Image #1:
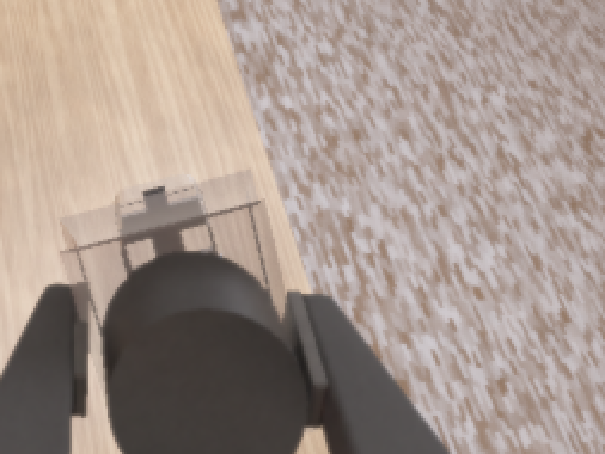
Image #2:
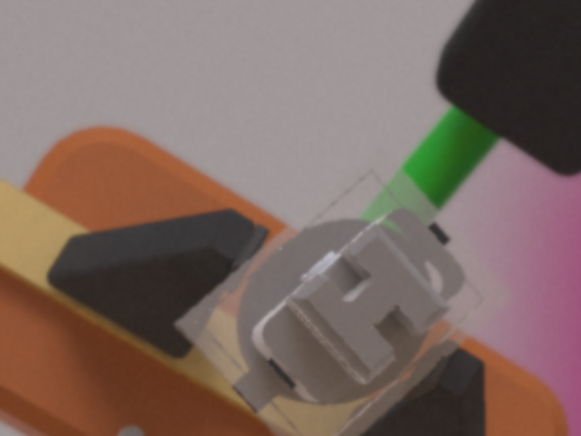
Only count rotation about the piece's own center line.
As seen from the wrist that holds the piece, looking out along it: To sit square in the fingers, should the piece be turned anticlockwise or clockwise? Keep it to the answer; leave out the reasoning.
Clockwise
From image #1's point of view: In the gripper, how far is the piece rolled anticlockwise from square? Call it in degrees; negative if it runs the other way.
+17.2
